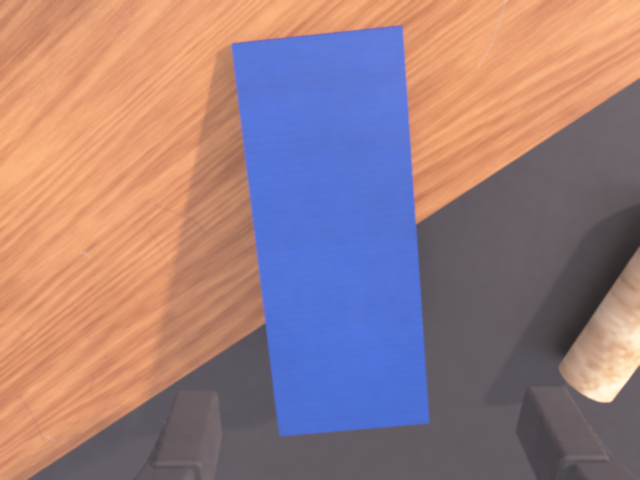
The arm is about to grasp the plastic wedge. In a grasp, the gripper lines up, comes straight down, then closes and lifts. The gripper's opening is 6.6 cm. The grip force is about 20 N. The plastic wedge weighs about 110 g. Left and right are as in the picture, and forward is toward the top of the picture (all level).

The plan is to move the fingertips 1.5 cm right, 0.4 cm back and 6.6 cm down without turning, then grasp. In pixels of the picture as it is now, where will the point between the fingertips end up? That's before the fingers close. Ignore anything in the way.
(394, 274)

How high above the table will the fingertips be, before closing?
1.2 cm

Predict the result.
A finger hits the plastic wedge on the way in.
